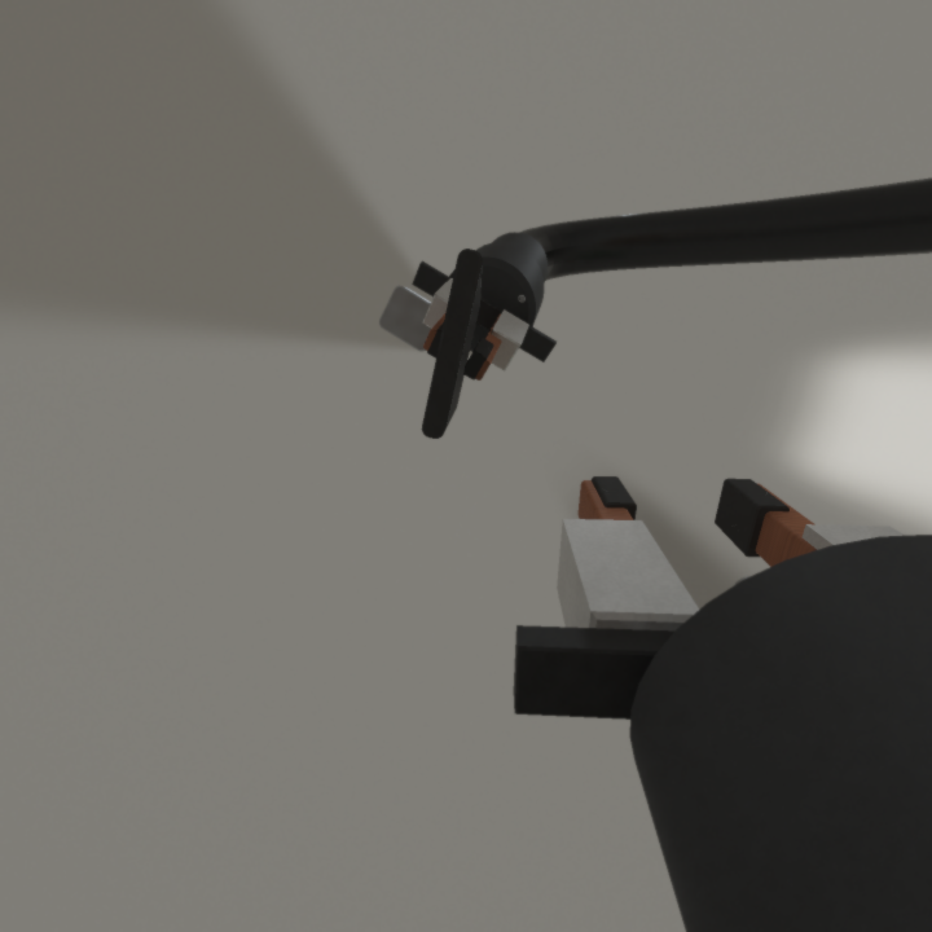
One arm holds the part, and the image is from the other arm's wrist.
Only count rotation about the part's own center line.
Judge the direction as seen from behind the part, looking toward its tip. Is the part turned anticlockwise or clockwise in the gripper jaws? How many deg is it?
Clockwise, 17 deg
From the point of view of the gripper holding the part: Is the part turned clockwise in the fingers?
Yes
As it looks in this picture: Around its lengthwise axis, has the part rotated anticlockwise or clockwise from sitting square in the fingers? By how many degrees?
Anticlockwise, 17 deg
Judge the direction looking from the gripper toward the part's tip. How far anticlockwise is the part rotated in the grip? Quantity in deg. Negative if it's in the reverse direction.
-17
